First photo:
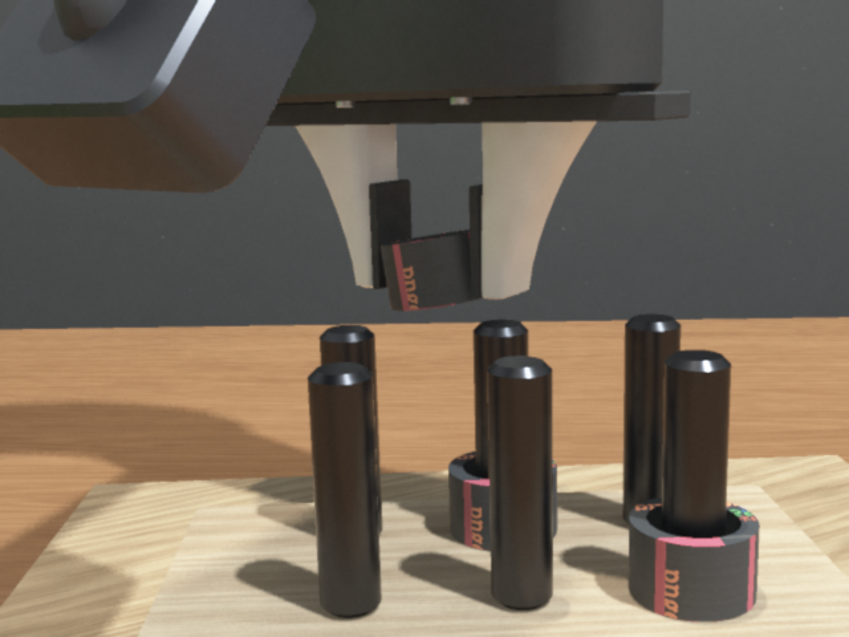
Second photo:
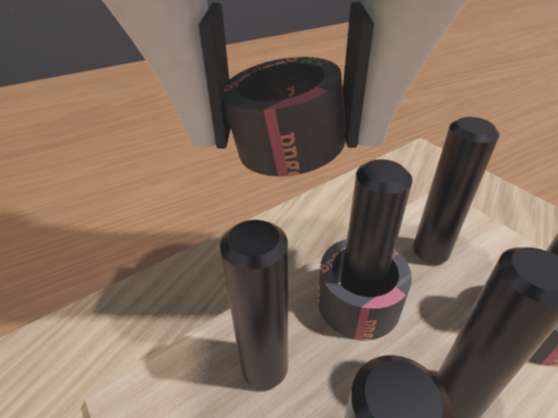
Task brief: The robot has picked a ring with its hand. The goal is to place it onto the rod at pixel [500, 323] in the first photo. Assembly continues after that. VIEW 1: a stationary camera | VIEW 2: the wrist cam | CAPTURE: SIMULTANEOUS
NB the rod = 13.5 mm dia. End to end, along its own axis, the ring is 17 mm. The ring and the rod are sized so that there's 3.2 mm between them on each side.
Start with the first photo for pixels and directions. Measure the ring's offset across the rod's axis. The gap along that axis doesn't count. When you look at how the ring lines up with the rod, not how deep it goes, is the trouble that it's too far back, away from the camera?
Yes

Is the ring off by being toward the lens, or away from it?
Away from the lens, 18.9 mm.

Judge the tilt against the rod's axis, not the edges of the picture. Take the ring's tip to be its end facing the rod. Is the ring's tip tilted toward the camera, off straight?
Yes.

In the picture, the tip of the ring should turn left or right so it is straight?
left

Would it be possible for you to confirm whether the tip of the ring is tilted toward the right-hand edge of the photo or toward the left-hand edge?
It is tilted toward the right-hand edge.

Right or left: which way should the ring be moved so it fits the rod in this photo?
right

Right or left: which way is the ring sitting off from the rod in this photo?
left
